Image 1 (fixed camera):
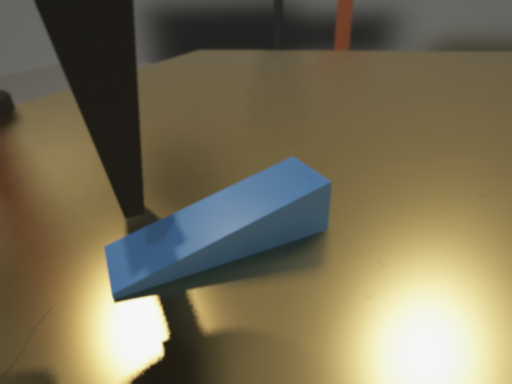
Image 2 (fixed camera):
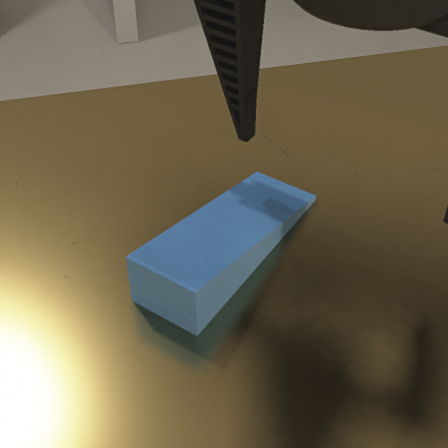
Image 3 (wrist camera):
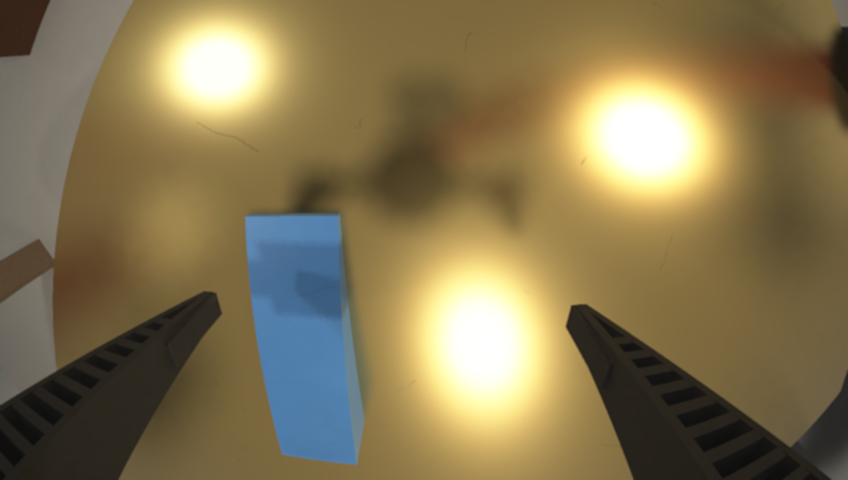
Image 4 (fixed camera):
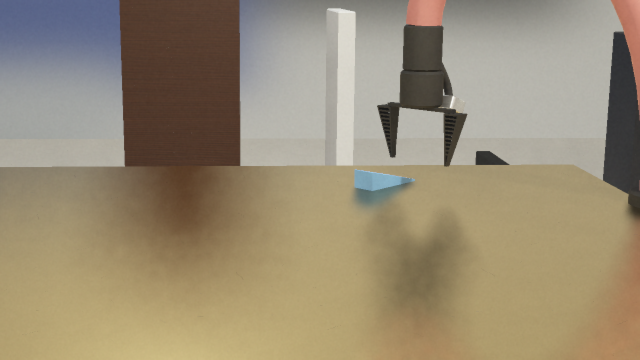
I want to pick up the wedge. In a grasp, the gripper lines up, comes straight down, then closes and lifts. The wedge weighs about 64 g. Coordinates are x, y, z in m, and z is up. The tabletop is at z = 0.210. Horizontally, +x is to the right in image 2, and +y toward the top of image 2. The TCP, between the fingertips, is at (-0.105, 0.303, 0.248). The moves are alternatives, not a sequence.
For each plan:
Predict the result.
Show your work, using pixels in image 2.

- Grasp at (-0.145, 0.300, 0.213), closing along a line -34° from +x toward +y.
Open fingertips: (177, 193) and (350, 273)
Their height above the table: 0.003 m
Way in: clear.
The fingers overlap it by 0.011 m from their tips.
Width at the pads: 0.038 m
Once gripped, the pads press on it about 5° from head-on.
Weight: about 64 g
Center of mass: (213, 250), 0.031 m horizontally from the middle of where it's gripped
The pads can hold that.
Answer: It's held firmly, and lifts cleanly.

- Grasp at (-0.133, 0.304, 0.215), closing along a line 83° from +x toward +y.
Open fingertips: (273, 298) and (288, 160)
Their height above the table: 0.005 m
Way in: clear.
The fingers overlap it by 0.009 m from their tips.
They meet a corner or a slope.
That's too steep for friction to hold.
Answer: It slips out of the fingers as they lift.

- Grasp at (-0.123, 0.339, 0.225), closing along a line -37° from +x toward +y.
Open fingertips: (220, 133) and (384, 205)
Their height above the table: 0.015 m
Way in: clear.
Between the pads: nothing. They close 0.011 m short of it.
Answer: The fingers miss it, and close on air.

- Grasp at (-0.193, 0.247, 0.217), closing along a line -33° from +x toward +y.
Open fingertips: (72, 259) and (257, 357)
Their height above the table: 0.007 m
Way in: clear.
The fingers overlap it by 0.023 m from their tips.
Width at the pads: 0.037 m
Once gripped, the pads press on it head-on.
Weight: about 64 g
Center of mass: (213, 250), 0.041 m horizontally from the middle of where it's gripped
The pads can hold that.
Answer: It's held firmly, and lifts cleanly.

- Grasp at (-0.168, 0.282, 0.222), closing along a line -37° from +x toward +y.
Open fingertips: (132, 201) and (304, 292)
Their height above the table: 0.012 m
Way in: clear.
The fingers overlap it by 0.009 m from their tips.
Width at the pads: 0.038 m
Once gripped, the pads press on it head-on.
Weight: about 64 g
Center of mass: (213, 250), 0.002 m horizontally from the middle of where it's gripped
The pads can hold that.
Answer: It's held firmly, and lifts cleanly.

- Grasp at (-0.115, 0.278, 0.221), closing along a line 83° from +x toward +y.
Open fingertips: (317, 336) and (323, 182)
Their height above the table: 0.011 m
Way in: clear.
Between the pads: nothing. They close 0.008 m short of it.
Answer: The fingers miss it, and close on air.

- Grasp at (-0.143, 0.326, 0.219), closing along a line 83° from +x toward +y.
Open fingertips: (251, 260) and (269, 133)
Their height above the table: 0.009 m
Way in: a finger hits the wedge at (242, 251).
Answer: A finger hits the wedge on the way in.

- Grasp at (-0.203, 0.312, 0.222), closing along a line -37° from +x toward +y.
Open fingertips: (75, 165) and (228, 245)
Their height above the table: 0.012 m
Way in: a finger hits the wedge at (232, 243).
Answer: A finger hits the wedge on the way in.
